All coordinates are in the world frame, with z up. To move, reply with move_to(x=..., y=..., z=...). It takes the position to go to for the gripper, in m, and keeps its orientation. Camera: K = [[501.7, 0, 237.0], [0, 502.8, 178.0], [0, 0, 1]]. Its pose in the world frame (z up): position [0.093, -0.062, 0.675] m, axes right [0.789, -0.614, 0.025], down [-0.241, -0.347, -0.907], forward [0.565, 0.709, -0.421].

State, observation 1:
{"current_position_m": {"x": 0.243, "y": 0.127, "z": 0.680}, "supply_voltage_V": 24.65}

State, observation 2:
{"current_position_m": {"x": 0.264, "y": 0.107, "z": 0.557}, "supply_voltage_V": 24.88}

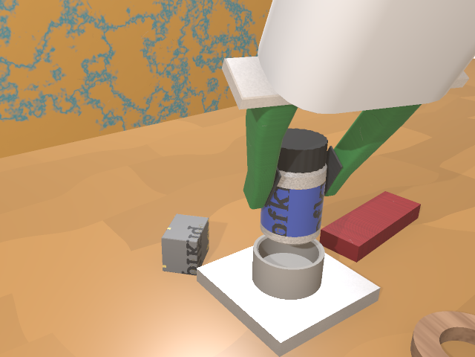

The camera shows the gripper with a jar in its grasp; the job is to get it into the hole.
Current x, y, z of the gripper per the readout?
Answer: {"x": 0.264, "y": 0.107, "z": 0.557}
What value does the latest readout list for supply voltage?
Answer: 24.88 V
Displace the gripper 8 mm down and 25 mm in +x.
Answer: move_to(x=0.289, y=0.107, z=0.549)
